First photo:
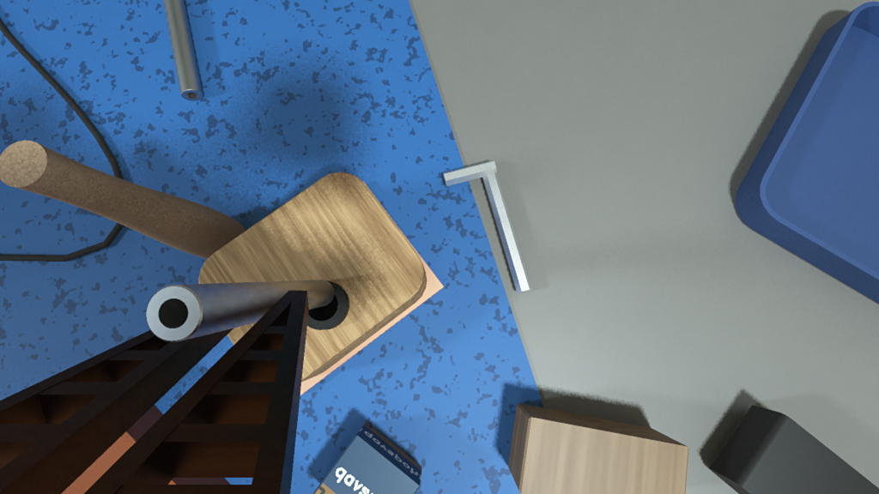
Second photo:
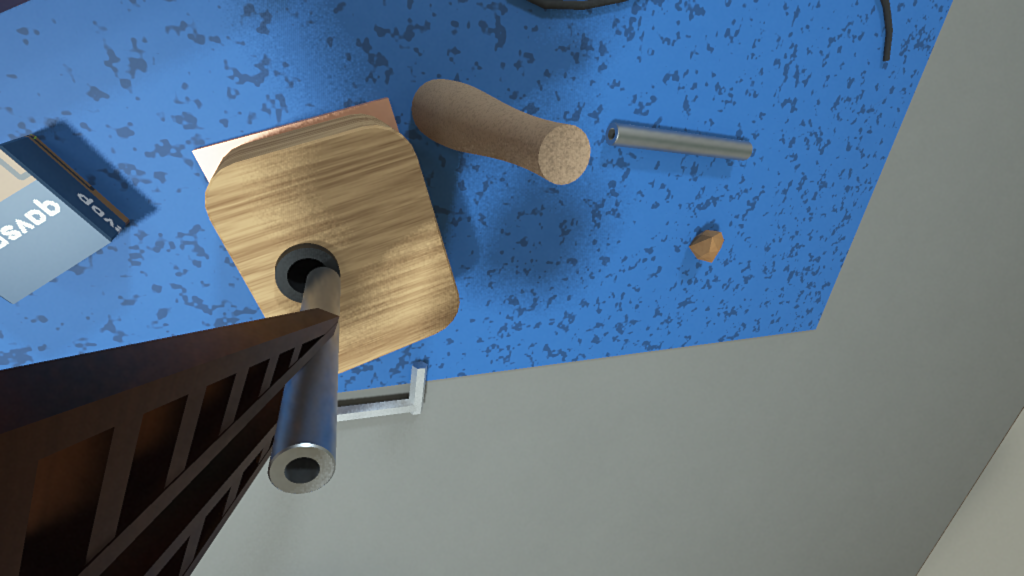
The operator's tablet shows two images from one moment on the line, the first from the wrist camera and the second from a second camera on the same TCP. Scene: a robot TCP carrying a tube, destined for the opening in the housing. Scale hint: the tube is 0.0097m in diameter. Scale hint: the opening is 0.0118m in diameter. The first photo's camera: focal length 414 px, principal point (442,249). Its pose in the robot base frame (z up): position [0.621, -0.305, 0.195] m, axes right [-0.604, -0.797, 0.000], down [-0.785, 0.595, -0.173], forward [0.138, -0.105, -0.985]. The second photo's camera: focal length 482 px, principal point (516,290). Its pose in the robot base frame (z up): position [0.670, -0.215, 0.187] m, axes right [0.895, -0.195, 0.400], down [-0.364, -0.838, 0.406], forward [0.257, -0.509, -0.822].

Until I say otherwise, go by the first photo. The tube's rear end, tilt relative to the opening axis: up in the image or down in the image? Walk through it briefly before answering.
Tip at (321,292)
50 mm back along its center line: (259,301)
If it were straight, that would be at (262,278)
The difference has a component of 22.9 px down in the image
At about 4.15 px/mm, that's 22.9 / 4.15 = 5.5 mm
Its rear end leans asin(5.5 / 50) = 6° that way, so its tip points up in the image
Final answer: down
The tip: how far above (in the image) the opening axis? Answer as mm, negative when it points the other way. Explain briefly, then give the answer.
Tip at (321,292), opening at (322,304)
Gap along the axis ≈ 1.9 mm
Pushed straight in, it lands at (322,293)
Its miss has a component of 11.5 px up in the image
Scale that way ≈ 2.75 px/mm
Offset = 11.5 / 2.75 = 4.2 mm
Final answer: 4.2
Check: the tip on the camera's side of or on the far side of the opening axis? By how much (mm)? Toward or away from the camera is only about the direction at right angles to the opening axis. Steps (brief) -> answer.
The first photo: tip at (321,292), opening at (322,304)
The second photo: tip at (323,282), opening at (308,276)
Let g be the gap along the axis, d the offset away from the first photo's camera, and s the offset downward in the first photo
s ≈ -4.2 mm
In the first photo it looks 1.1 mm out along the axis: 0.28 g + 0.96 d + 0.04 s = 1.1
In the second photo it looks 2.1 mm out along the axis: 0.38 g - 0.79 d - 0.48 s = 2.1
Solving: g = 1.8 mm, d = 0.8 mm
Final answer: 0.8 mm to the far side
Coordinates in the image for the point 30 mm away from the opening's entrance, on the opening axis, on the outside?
(292,300)
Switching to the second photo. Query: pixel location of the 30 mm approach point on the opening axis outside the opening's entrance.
(314,322)
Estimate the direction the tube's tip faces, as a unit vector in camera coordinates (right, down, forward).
[-0.31, -0.37, 0.88]
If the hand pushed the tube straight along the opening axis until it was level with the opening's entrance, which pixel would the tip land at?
(323,279)
